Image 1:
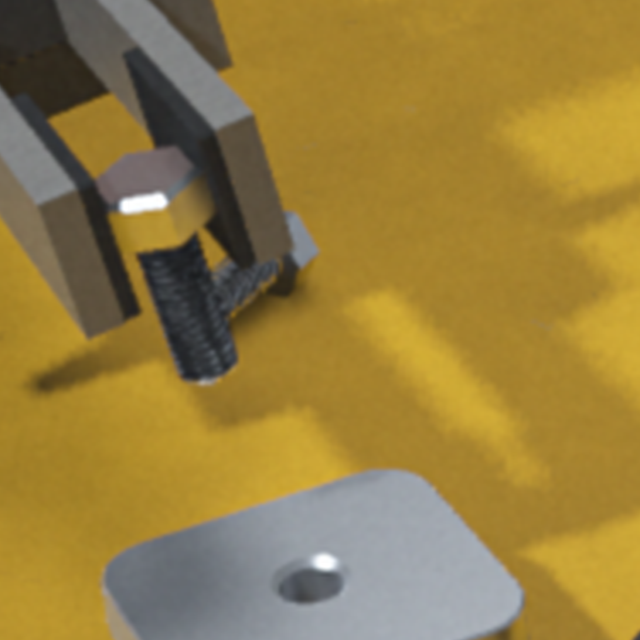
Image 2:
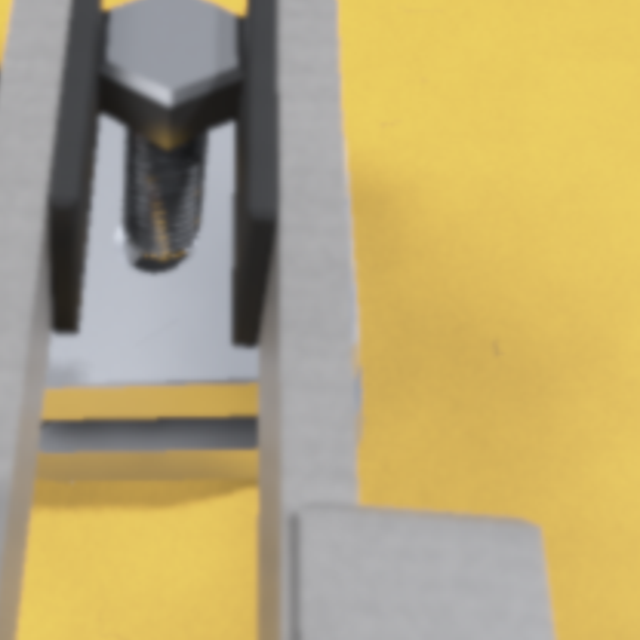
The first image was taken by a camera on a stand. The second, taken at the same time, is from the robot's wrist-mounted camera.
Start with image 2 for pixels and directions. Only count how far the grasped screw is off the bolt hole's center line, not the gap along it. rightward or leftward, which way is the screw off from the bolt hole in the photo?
rightward
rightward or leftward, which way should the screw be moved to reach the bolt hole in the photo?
leftward
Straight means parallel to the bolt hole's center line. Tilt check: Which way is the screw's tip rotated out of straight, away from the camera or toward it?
The tip is rotated 2° away from the camera.
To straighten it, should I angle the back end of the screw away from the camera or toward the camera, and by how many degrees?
Away from the camera, 2 degrees
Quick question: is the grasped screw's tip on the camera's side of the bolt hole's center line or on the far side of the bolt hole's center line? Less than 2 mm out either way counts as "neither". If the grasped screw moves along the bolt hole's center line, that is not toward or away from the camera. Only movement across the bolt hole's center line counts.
Camera's side
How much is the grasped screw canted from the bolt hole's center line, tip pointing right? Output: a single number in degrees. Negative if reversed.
-9
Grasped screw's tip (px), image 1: (209, 367)
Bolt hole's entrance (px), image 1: (311, 580)
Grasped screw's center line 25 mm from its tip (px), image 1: (150, 195)
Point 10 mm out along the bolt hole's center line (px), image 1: (301, 512)
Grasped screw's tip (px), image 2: (161, 227)
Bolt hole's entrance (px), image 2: (155, 240)
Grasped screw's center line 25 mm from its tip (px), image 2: (171, 59)
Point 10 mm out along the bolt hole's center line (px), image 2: (144, 188)
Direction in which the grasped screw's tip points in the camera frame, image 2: [0.02, 0.67, 0.74]
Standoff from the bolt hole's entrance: 23.8 mm
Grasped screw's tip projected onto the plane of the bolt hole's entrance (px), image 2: (187, 355)
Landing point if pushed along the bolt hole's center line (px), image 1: (233, 527)
